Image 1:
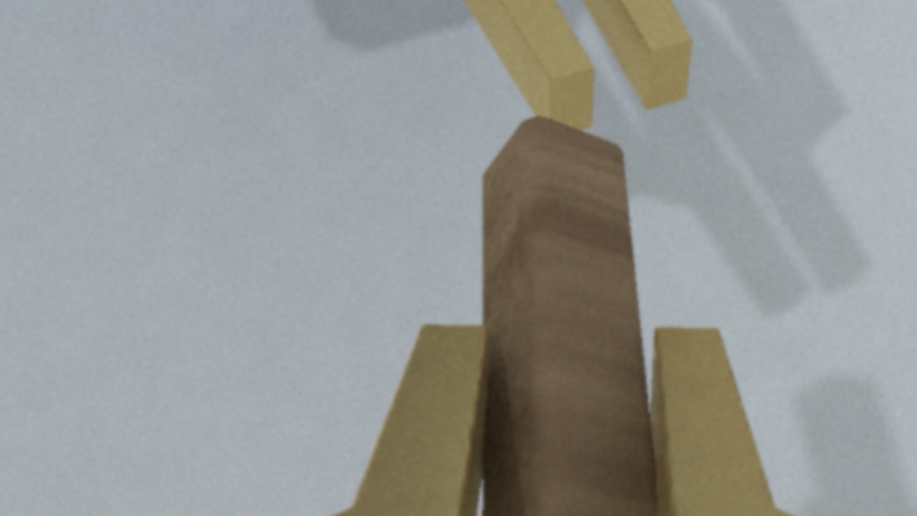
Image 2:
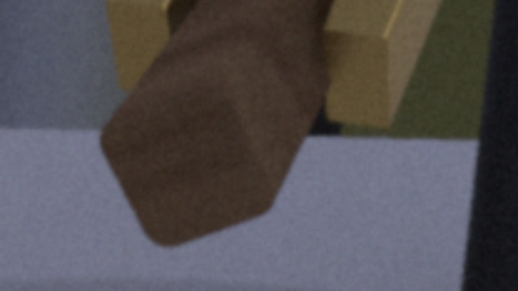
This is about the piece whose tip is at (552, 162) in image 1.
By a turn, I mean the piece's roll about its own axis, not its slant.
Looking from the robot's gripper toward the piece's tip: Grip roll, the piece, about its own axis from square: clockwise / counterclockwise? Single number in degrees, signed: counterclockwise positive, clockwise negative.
-28.7

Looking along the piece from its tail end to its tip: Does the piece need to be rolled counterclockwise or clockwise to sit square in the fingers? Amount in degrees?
counterclockwise, 28.7 deg

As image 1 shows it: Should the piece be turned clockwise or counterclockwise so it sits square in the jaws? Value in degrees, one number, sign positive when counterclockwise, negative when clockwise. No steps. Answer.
28.7

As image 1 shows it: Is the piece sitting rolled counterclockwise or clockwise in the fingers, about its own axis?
clockwise
